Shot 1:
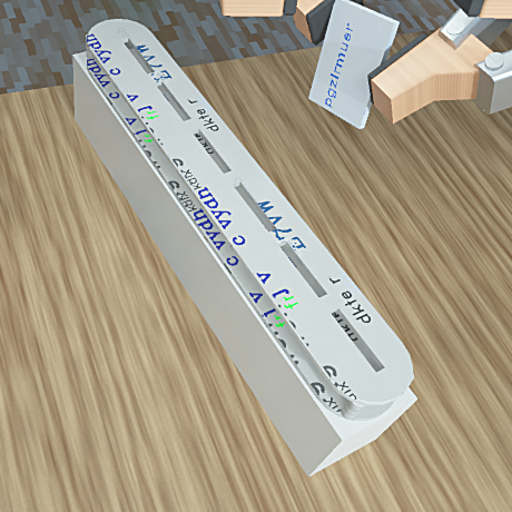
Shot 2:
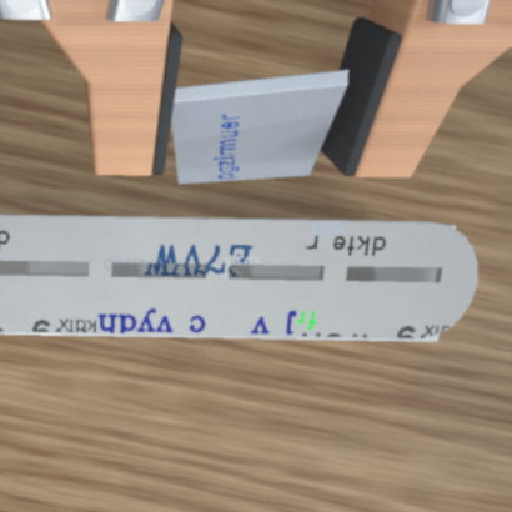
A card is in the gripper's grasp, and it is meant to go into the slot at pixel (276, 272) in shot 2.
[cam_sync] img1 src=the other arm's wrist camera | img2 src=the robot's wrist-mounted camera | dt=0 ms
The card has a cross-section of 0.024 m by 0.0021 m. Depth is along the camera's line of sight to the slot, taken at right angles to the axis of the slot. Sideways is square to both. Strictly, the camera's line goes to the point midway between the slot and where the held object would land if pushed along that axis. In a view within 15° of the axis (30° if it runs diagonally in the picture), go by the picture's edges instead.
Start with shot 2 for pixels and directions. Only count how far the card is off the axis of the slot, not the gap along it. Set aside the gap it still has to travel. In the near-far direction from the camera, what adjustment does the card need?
Move it farther from the camera.
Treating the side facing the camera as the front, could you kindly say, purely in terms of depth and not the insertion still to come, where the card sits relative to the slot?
In front of it
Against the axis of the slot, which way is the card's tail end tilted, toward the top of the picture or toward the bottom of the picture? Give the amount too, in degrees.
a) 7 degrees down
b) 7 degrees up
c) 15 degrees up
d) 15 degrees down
c
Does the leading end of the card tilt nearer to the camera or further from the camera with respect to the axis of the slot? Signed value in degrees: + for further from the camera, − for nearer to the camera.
11
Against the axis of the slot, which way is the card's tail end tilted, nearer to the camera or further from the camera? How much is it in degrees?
11 degrees nearer
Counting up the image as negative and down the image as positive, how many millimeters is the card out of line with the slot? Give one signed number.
-22.9 mm
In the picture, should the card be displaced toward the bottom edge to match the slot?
Yes
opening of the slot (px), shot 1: [302, 268]
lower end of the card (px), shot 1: [335, 113]
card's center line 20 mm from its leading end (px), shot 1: [353, 50]
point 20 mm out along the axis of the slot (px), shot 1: [318, 234]
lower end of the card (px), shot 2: [242, 174]
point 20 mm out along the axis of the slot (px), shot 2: [307, 267]
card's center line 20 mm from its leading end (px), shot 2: [249, 125]
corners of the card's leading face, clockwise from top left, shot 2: [179, 173], [309, 164], [309, 175], [178, 184]
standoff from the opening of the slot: 45.7 mm
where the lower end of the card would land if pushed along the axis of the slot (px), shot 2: [188, 211]
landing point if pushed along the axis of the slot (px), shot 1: [297, 206]
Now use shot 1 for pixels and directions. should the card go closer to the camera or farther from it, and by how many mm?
closer to the camera, 27.3 mm
